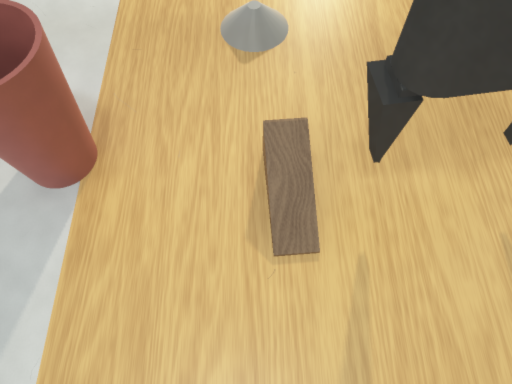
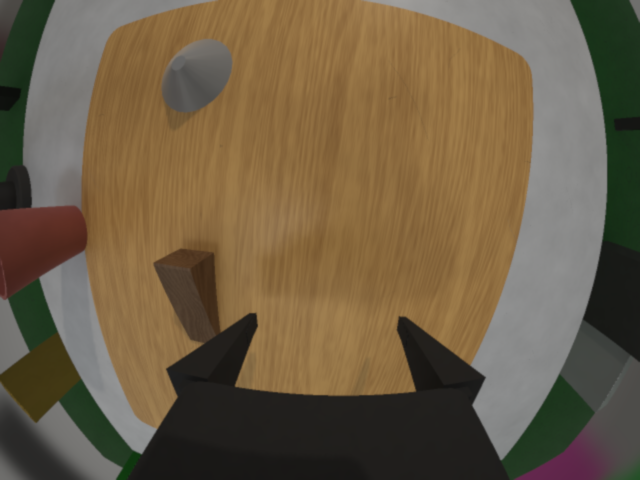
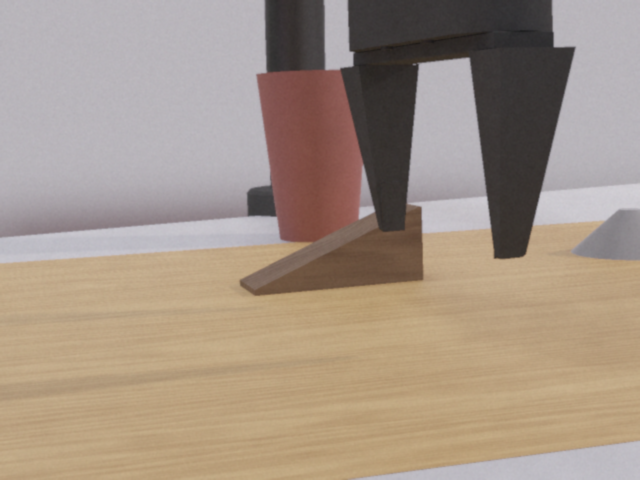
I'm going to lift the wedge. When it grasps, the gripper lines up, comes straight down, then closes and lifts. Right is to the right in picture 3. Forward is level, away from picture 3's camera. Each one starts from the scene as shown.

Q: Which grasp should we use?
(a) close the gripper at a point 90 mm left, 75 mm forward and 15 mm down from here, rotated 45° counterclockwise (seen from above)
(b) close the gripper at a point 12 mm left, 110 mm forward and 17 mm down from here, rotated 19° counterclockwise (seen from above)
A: (b)
